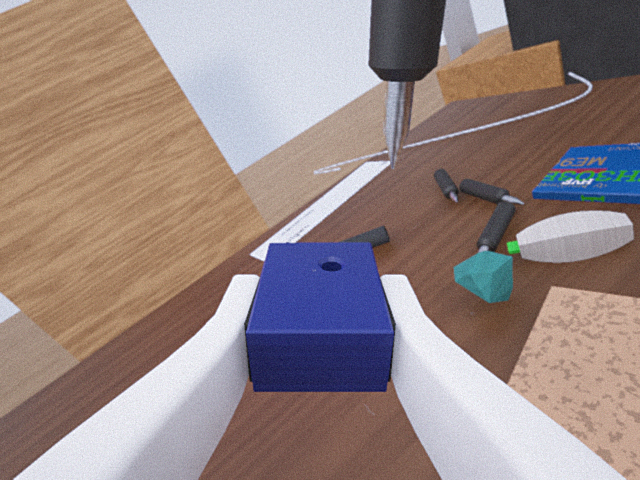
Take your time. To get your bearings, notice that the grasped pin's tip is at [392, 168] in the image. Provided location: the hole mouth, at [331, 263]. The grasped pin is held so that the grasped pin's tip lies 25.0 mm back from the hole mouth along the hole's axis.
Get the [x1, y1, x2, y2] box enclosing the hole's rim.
[321, 258, 341, 269]
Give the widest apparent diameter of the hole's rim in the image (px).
20
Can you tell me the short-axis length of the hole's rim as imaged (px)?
11
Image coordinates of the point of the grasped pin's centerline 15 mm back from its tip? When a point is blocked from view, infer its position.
[401, 77]
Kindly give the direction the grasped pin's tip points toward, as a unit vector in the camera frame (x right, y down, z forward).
[0.02, 0.86, 0.52]
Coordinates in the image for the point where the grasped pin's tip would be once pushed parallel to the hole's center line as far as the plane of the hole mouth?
[381, 282]
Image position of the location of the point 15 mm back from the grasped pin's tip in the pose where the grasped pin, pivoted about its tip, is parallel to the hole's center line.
[402, 76]
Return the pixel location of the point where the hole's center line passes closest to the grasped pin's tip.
[333, 156]
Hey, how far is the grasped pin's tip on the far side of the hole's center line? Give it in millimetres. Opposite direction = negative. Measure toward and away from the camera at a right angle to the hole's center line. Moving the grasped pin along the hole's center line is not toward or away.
-6.1
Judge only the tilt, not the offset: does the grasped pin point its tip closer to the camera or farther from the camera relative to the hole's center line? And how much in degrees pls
3 degrees farther
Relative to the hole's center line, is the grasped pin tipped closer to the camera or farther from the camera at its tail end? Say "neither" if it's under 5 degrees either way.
neither
